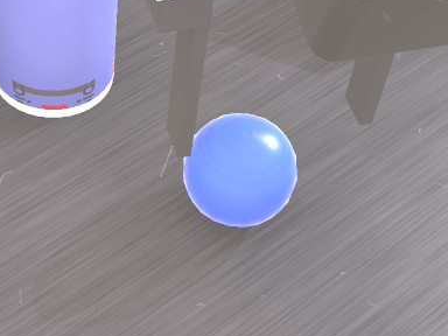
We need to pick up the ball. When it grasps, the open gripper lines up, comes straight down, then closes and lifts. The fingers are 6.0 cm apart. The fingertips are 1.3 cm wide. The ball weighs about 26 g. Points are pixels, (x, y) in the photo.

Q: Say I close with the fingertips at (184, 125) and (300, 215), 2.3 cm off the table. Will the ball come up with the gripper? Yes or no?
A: Yes
